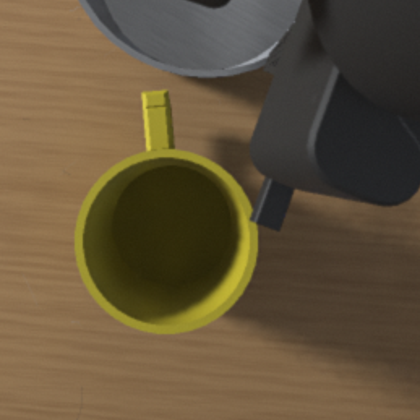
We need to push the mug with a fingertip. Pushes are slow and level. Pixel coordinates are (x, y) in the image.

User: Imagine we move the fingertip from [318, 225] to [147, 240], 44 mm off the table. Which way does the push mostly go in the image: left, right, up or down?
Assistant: left

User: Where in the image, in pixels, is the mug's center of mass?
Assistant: [169, 218]

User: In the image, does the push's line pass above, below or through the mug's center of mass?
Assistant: Below it

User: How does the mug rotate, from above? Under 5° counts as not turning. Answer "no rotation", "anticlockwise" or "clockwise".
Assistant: clockwise
